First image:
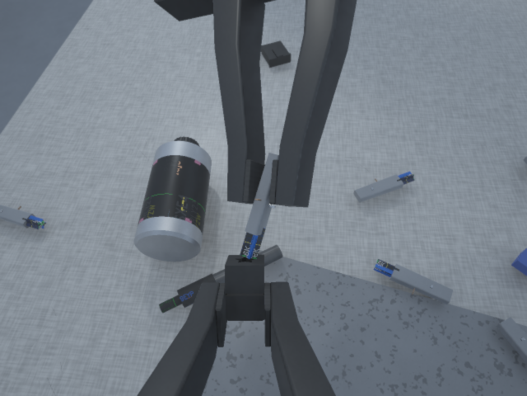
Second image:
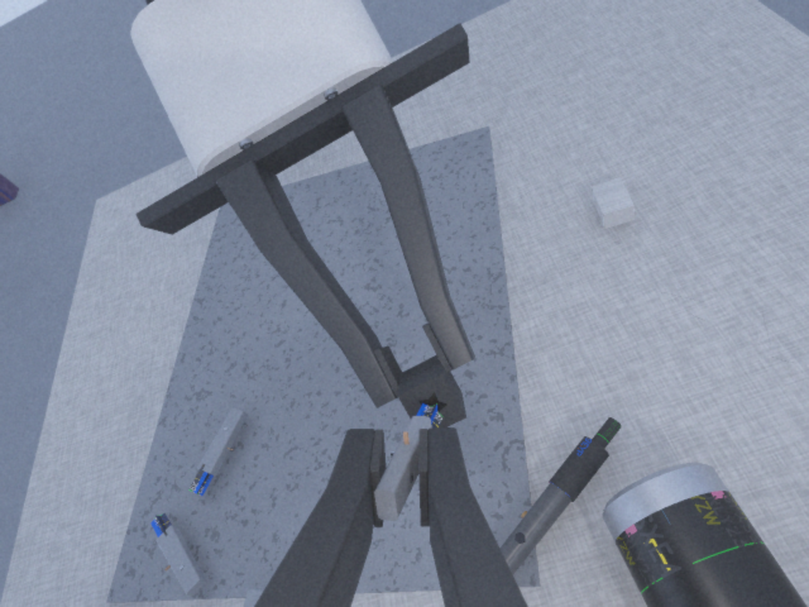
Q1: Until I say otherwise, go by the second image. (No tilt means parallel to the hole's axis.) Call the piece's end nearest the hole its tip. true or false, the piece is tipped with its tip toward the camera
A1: true
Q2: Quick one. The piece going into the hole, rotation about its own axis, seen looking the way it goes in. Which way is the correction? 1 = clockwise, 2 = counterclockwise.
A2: 2
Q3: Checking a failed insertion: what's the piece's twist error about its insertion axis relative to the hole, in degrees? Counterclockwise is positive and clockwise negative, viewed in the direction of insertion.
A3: -23°
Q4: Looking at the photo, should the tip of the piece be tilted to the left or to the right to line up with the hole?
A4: To the left.
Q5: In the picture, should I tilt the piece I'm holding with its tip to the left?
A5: Yes
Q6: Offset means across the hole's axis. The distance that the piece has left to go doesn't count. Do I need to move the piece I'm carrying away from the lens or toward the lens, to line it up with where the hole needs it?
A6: I need to move it toward the lens.
